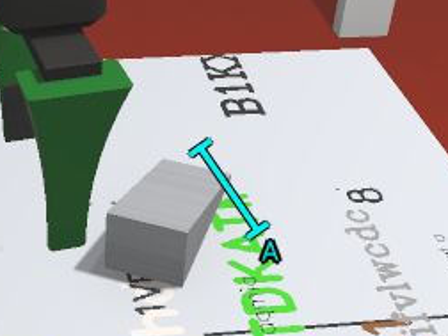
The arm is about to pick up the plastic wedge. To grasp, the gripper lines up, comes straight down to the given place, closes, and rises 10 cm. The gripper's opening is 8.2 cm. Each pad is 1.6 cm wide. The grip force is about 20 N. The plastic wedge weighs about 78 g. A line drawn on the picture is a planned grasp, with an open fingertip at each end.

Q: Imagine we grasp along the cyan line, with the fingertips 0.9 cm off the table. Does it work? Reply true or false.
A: false
